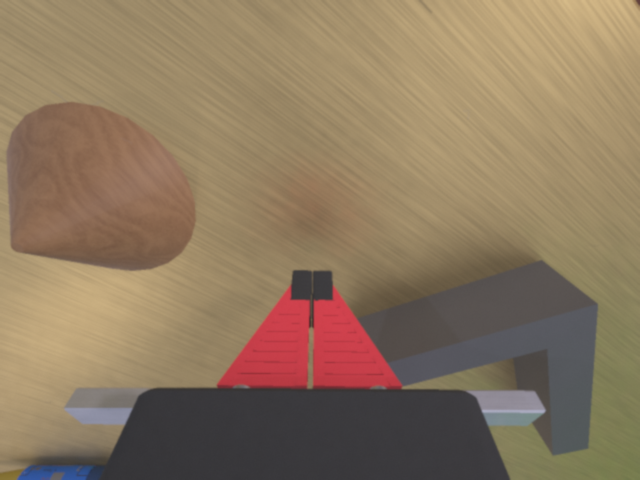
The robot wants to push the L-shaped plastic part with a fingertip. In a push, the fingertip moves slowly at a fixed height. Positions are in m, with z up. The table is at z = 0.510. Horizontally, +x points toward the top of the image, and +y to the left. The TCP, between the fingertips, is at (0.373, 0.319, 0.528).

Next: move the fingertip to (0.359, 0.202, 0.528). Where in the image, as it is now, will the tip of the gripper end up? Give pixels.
(566, 298)

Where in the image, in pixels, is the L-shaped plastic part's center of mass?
(505, 354)

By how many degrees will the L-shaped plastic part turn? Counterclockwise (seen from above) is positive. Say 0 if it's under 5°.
-12
